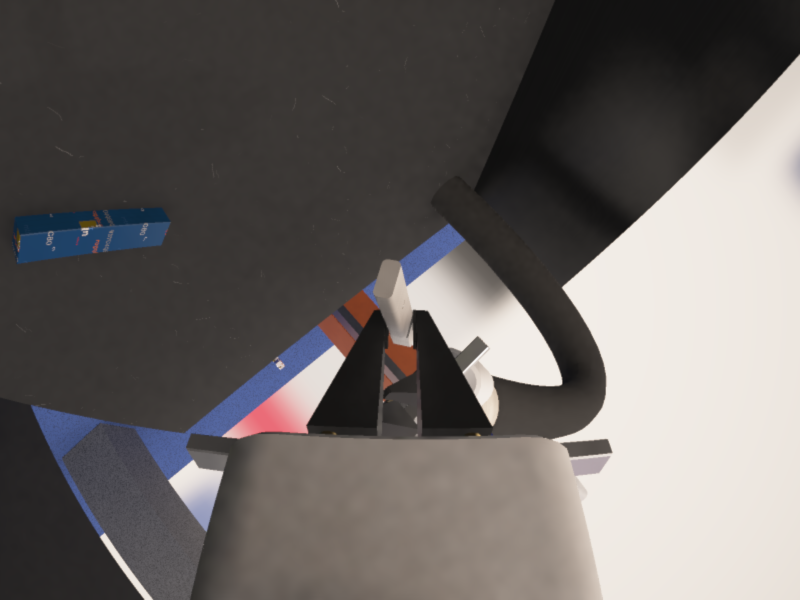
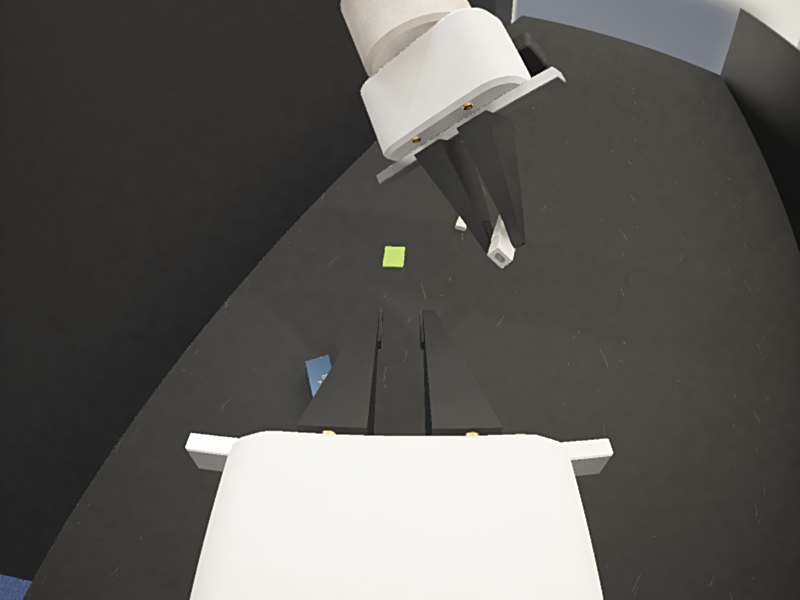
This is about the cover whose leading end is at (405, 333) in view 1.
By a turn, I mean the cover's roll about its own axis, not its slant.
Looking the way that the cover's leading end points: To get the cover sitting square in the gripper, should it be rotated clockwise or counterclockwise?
Counterclockwise
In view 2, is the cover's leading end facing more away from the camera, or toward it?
Toward
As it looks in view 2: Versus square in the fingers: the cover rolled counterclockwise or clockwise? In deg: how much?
Counterclockwise, 14°
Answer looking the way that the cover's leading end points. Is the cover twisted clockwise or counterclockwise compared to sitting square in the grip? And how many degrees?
Clockwise, 14°
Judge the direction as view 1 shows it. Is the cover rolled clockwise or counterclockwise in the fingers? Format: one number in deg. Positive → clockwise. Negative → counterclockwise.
14
